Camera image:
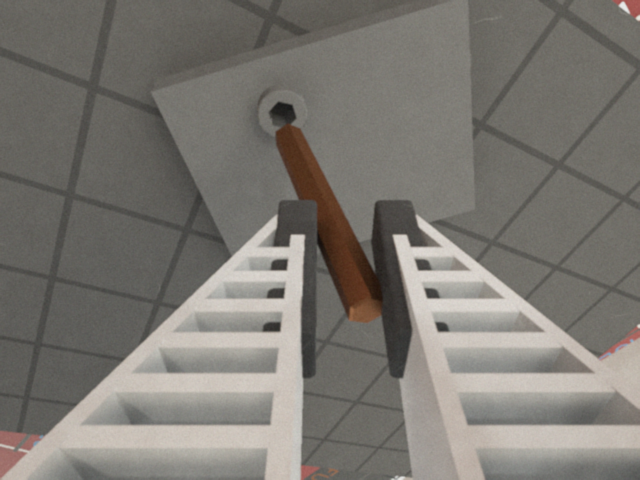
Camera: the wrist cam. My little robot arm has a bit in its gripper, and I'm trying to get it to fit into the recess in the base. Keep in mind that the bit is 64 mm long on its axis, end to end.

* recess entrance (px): [282, 115]
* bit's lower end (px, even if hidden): [287, 135]
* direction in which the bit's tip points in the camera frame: [-0.28, -0.67, 0.69]
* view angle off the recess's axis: 21°
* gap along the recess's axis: 8 mm
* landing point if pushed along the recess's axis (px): [285, 124]
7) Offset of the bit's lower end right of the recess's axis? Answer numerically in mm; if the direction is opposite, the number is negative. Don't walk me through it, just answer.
0
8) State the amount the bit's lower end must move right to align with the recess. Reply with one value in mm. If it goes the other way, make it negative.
0
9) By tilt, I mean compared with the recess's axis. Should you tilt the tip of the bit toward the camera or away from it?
away
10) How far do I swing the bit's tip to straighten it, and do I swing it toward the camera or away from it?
8°, away from the camera
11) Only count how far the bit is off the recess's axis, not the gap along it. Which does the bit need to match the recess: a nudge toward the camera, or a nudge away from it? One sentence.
It needs a nudge toward the camera.
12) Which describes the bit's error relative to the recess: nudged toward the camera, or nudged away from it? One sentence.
It's nudged away from the camera.
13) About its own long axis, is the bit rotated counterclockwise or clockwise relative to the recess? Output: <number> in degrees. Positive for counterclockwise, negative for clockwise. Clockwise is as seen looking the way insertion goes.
-14
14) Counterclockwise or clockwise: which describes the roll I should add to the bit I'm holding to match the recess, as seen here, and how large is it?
Counterclockwise, 14°.
